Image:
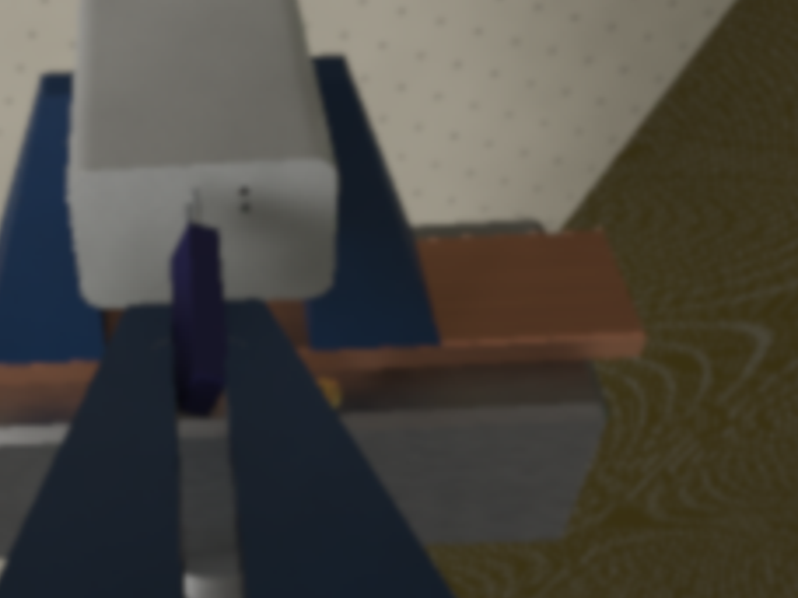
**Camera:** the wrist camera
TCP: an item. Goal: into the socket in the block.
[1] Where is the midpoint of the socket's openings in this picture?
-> (245, 200)

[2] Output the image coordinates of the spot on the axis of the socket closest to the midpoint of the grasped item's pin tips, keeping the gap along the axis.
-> (245, 201)

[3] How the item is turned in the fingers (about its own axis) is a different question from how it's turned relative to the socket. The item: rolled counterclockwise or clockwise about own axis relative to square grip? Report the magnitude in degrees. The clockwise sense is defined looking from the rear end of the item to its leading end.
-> Hard to tell from this view: somewhere between 45° clockwise and 9° clockwise. I'd look again from closer, or from another side.

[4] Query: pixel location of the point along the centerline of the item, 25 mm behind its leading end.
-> (200, 371)

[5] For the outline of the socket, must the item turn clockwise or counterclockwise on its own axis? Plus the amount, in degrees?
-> Unclear from this view: probably between 17° counterclockwise and 54° counterclockwise. I'd look again from closer, or from another side.

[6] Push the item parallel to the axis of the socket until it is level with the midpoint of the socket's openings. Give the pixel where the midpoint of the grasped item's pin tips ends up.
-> (191, 197)

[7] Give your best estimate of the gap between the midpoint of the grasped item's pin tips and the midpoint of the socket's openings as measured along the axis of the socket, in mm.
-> 0.2 mm

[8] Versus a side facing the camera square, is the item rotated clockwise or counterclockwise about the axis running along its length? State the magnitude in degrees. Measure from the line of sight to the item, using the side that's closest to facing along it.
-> Unclear from this view: somewhere between 41° clockwise and 5° clockwise. I'd look again from closer, or from another side.

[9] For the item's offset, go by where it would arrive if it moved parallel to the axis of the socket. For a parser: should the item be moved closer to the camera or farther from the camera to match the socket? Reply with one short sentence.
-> It should be moved farther from the camera.

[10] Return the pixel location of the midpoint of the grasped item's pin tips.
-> (191, 198)

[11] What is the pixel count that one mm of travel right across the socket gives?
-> 8.8

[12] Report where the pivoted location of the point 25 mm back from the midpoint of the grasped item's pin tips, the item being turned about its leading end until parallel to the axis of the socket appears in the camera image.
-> (204, 372)
